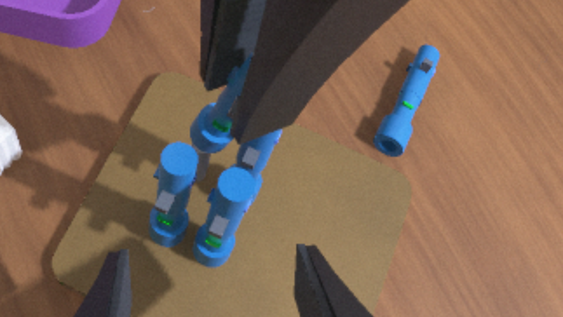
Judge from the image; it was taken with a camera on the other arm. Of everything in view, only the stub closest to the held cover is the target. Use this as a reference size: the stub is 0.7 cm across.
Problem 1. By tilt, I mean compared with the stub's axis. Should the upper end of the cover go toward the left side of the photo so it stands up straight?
Yes

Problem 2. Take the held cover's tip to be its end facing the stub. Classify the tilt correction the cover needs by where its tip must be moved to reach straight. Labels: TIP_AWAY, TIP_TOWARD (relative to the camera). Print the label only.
TIP_TOWARD

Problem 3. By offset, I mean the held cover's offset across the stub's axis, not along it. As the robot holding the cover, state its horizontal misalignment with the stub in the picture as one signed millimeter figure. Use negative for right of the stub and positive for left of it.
-1.3 mm

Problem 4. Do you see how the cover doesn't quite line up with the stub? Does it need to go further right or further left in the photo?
It needs to go further left.
